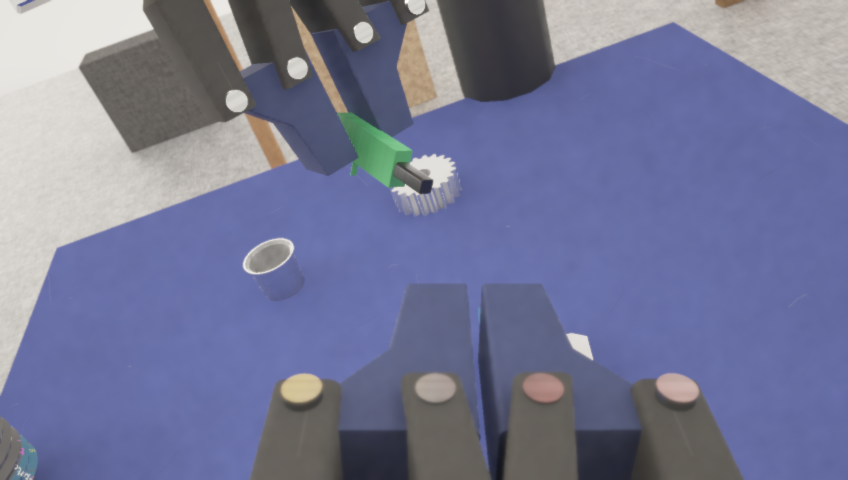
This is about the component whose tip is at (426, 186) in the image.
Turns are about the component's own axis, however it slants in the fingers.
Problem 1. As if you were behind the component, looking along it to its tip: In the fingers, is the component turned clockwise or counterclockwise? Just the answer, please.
counterclockwise
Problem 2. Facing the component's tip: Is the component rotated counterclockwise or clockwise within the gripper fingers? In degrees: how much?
clockwise, 30°
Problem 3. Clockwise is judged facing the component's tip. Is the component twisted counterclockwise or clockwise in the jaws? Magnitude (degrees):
clockwise, 30°
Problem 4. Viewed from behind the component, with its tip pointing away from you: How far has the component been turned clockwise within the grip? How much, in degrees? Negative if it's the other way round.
-30
